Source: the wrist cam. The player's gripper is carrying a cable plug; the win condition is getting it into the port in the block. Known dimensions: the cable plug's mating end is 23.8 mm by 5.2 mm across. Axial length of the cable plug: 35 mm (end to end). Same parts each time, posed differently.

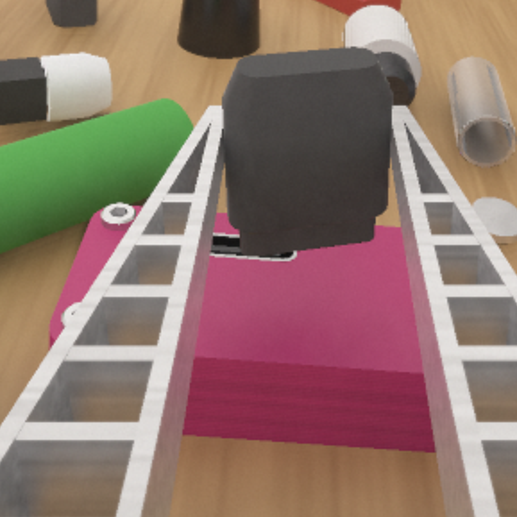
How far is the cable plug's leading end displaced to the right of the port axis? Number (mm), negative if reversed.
14
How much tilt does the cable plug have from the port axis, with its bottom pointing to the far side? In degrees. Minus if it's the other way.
0
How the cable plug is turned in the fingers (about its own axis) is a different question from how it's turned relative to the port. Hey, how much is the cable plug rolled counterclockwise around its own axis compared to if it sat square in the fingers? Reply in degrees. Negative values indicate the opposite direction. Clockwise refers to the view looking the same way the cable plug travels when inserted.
12
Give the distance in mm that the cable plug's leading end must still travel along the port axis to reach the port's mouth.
13 mm

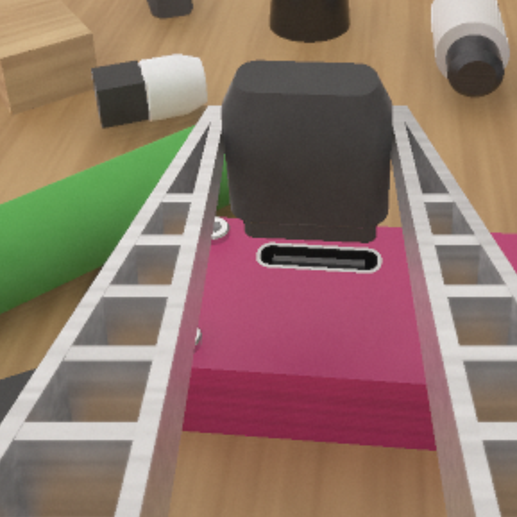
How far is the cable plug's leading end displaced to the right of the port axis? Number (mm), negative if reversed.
-2
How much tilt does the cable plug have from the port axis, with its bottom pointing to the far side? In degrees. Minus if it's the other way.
6
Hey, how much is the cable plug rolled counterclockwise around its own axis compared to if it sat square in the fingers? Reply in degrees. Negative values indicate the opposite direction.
-5
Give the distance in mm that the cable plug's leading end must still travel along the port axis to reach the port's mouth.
20 mm

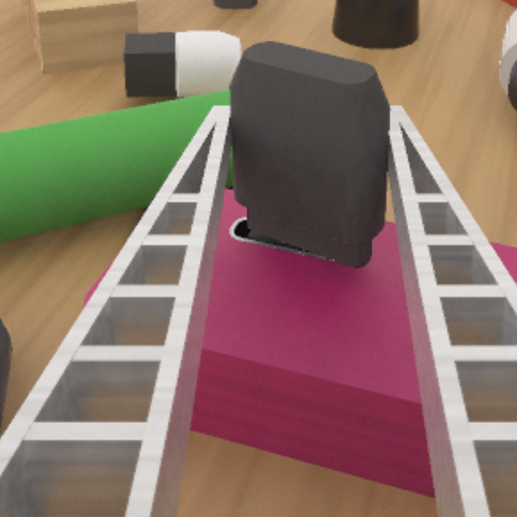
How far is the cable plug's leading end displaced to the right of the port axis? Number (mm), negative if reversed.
1
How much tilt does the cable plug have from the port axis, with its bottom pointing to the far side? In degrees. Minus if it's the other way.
0
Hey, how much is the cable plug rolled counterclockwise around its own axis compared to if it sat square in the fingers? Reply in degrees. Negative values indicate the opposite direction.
-30
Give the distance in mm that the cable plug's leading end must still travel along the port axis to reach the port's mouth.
2 mm

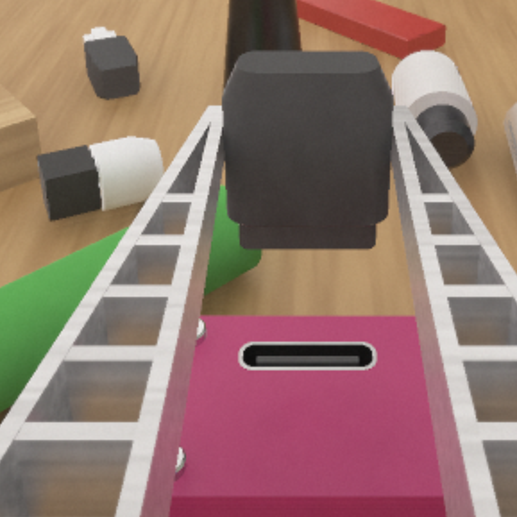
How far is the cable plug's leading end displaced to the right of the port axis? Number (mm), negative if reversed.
0
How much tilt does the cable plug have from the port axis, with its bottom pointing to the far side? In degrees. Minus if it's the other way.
0
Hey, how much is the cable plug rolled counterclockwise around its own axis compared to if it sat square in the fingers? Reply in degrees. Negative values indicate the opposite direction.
0
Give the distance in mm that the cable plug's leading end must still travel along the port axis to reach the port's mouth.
26 mm

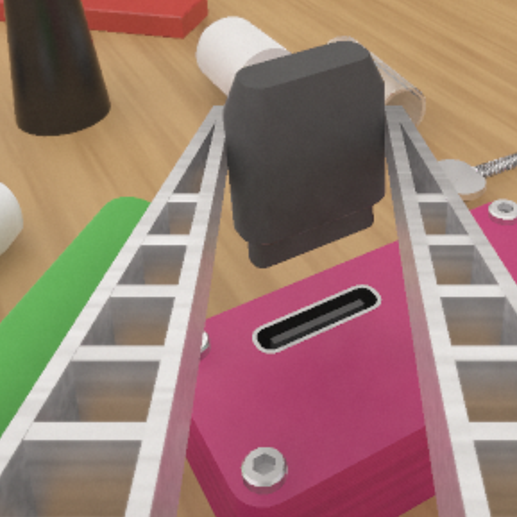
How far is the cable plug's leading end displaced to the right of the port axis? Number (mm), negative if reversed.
0
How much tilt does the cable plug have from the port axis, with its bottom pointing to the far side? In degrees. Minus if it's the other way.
0
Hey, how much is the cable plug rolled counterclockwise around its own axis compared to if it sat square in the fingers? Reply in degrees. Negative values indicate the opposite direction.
29
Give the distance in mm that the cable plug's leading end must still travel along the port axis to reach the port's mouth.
18 mm

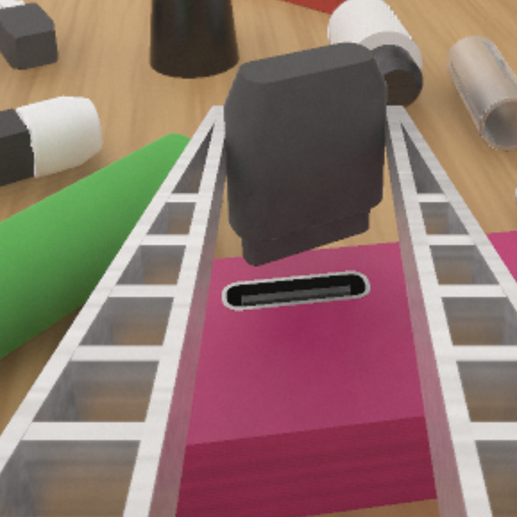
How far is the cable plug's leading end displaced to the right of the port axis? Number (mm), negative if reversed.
2
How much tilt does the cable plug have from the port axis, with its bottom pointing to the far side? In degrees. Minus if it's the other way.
0
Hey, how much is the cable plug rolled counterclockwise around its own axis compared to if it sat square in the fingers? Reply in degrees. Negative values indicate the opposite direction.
27
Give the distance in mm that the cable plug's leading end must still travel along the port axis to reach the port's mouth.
7 mm

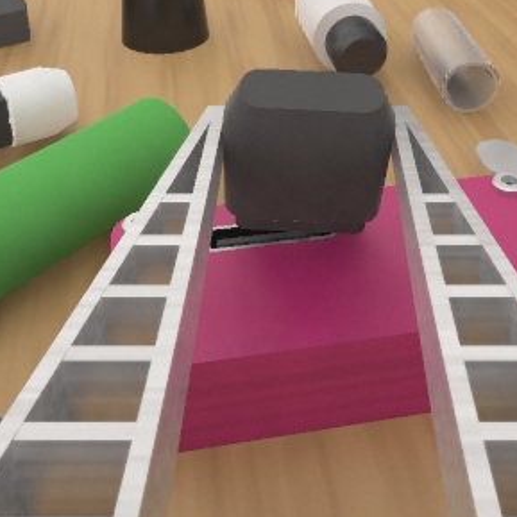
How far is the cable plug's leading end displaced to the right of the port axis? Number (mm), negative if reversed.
6
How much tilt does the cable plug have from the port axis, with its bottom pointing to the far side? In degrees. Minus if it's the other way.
20
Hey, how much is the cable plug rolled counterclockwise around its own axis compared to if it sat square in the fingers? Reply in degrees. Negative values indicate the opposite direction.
-1
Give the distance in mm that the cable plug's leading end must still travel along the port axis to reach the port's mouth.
2 mm

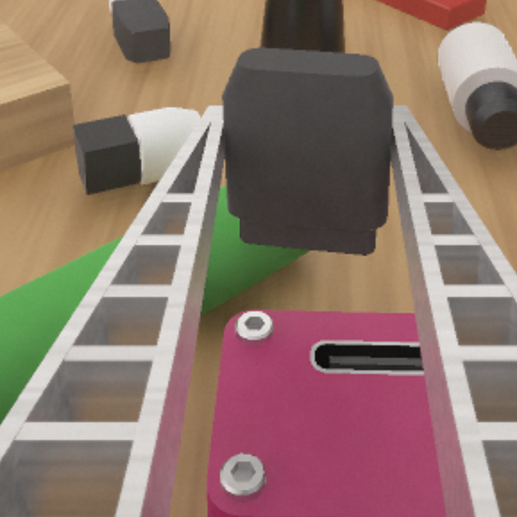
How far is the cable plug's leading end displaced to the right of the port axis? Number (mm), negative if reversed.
-15
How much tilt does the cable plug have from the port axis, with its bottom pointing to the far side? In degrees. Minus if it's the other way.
-3
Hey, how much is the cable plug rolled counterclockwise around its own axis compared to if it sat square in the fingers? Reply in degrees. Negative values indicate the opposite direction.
-9
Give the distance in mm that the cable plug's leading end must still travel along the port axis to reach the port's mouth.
18 mm
